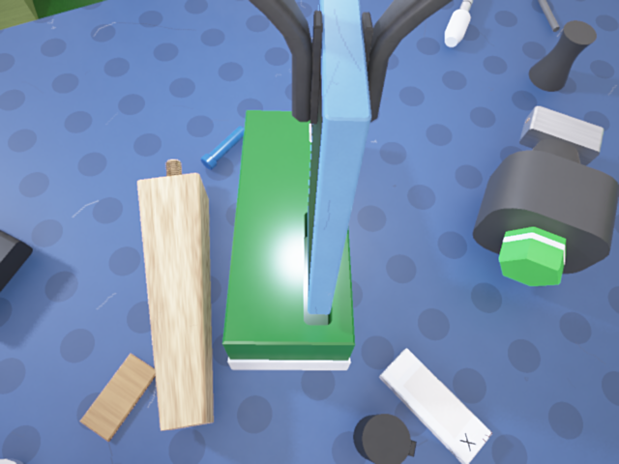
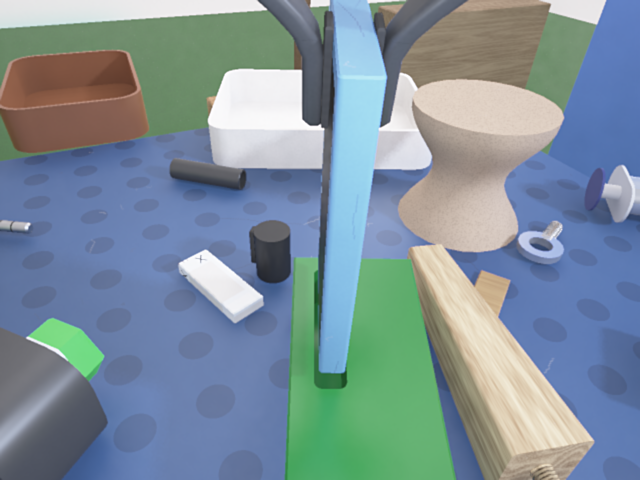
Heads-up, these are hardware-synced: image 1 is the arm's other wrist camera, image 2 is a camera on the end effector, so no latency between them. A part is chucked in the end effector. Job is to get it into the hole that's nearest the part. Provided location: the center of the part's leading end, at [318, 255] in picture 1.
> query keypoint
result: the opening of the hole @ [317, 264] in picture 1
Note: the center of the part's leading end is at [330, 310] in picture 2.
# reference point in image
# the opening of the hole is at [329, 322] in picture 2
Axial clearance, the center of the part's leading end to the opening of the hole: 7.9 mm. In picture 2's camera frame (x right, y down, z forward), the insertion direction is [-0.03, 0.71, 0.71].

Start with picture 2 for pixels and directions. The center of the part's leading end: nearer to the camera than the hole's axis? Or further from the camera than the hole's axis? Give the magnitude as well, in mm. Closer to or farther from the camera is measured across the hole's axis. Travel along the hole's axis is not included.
0.0 mm

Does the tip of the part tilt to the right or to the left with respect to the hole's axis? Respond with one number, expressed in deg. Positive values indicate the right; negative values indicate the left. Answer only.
0.0

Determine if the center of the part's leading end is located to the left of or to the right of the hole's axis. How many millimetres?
0.0 mm

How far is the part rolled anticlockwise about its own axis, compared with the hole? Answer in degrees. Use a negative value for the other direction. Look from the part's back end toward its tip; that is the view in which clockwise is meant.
0.0

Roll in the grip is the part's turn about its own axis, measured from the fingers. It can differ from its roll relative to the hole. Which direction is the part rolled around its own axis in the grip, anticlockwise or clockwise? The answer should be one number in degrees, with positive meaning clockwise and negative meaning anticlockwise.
0.0
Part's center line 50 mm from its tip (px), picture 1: [326, 180]
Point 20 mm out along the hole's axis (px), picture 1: [319, 240]
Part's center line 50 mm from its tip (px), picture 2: [338, 207]
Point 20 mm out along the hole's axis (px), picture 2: [331, 289]
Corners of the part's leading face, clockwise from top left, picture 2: [319, 260], [337, 260], [343, 372], [320, 372]
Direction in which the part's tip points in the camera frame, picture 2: [-0.03, 0.71, 0.71]
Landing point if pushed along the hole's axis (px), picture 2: [329, 322]
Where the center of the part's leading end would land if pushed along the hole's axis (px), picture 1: [317, 264]
